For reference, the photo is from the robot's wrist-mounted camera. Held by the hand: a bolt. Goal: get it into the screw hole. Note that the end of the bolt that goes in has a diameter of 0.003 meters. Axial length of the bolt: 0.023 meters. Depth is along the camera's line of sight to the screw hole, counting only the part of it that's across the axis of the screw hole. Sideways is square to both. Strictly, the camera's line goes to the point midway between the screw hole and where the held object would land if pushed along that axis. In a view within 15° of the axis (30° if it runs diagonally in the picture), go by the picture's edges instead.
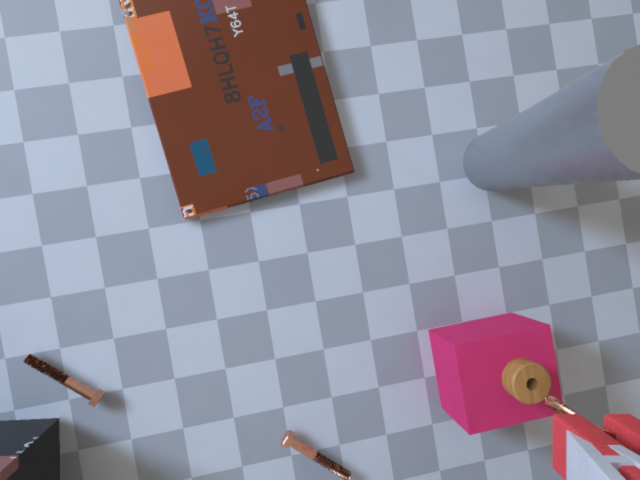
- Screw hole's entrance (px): (532, 384)
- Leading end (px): (550, 401)
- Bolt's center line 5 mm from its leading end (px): (560, 408)
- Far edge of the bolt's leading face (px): (555, 404)
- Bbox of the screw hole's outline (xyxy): [526, 377, 538, 390]
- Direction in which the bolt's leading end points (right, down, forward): [0.00, 0.00, 1.00]

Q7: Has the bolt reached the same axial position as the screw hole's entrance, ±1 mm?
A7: No
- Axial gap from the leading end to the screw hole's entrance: 7 mm
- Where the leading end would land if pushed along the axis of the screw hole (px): (535, 392)
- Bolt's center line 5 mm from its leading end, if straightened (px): (562, 408)

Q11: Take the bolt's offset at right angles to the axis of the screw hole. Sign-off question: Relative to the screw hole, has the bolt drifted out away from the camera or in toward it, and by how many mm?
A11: Out away from the camera, 2 mm

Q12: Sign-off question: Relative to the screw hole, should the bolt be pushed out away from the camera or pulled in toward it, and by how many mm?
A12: In toward the camera, 2 mm

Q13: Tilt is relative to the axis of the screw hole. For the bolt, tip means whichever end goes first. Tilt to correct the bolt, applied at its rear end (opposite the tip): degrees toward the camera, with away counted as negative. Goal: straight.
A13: -6°

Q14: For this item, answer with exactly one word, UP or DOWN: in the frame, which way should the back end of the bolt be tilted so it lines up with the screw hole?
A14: UP
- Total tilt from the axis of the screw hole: 7°
